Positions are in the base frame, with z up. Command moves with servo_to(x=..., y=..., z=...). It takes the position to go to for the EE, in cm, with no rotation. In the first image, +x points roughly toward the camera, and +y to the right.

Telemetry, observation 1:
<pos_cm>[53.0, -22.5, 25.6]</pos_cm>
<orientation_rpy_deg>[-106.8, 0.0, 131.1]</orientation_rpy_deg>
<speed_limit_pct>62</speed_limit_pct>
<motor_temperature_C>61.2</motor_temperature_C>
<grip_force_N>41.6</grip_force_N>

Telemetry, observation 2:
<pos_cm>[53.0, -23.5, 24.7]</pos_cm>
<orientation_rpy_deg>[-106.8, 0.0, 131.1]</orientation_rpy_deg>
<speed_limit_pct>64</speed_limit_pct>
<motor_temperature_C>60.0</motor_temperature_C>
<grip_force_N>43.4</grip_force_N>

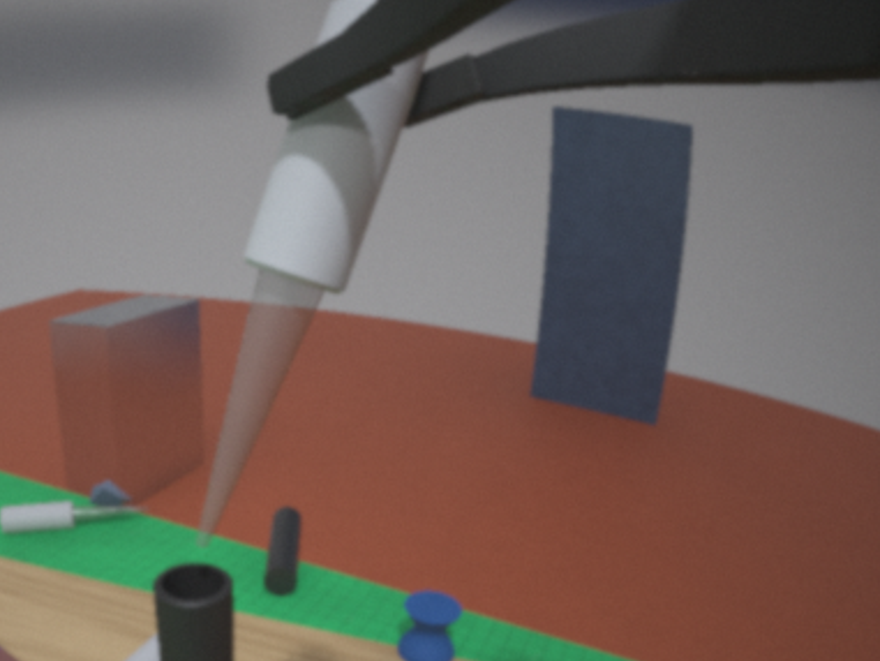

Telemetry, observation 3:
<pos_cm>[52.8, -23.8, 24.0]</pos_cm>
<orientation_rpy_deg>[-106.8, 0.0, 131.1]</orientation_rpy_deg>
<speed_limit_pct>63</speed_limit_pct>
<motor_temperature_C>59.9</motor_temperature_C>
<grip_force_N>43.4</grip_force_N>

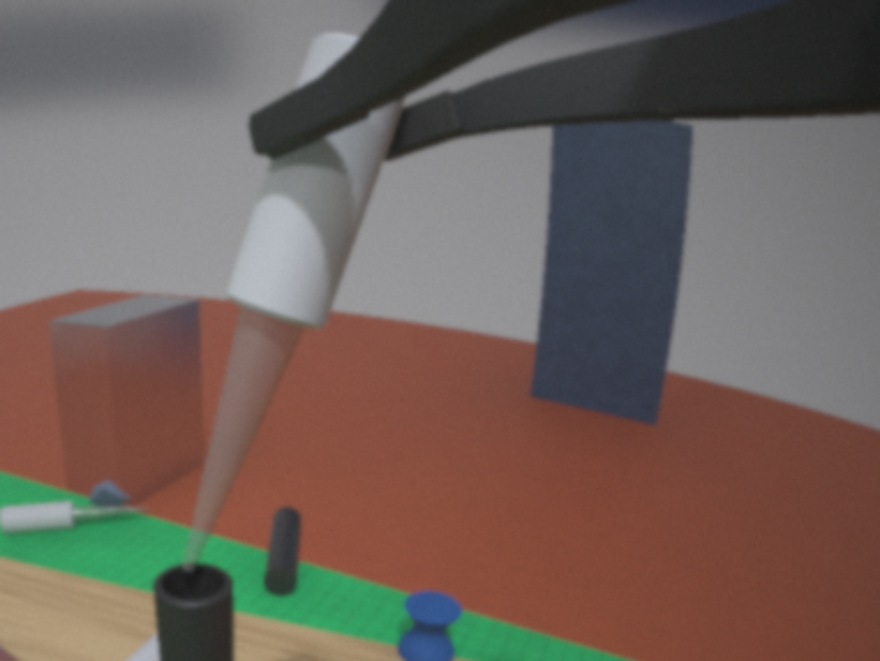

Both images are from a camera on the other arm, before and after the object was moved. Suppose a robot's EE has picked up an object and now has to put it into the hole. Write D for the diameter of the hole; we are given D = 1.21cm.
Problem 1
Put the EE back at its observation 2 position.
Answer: servo_to(x=53.0, y=-23.5, z=24.7)
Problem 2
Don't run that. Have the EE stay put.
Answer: servo_to(x=52.8, y=-23.8, z=24.0)
